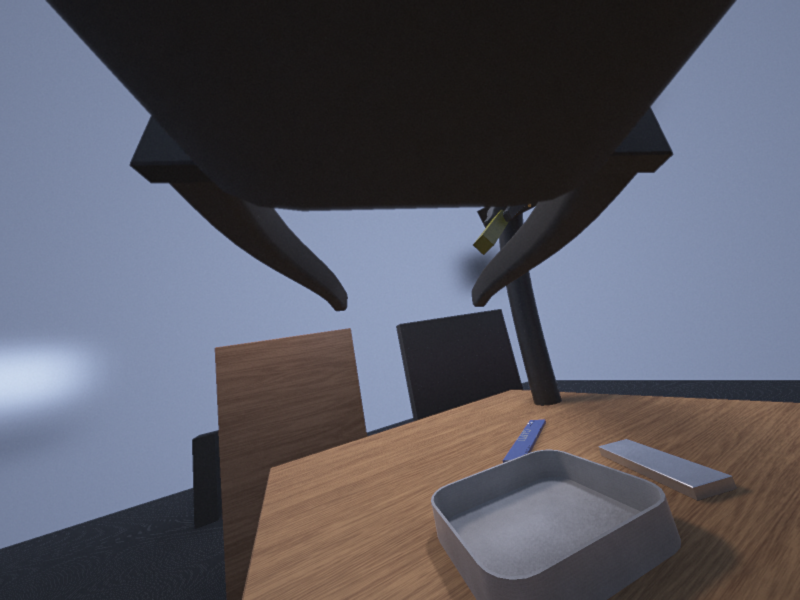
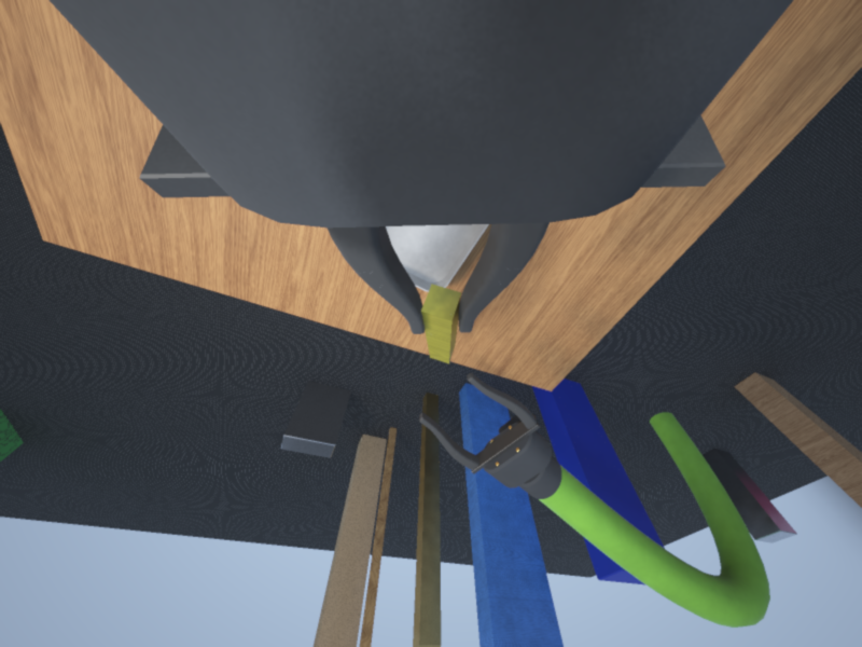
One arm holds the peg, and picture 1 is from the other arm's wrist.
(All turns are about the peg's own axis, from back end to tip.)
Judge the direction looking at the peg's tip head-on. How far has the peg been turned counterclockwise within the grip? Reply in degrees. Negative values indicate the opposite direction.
20
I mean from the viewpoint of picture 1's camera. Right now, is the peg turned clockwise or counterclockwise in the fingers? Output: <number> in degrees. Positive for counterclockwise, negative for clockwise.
20
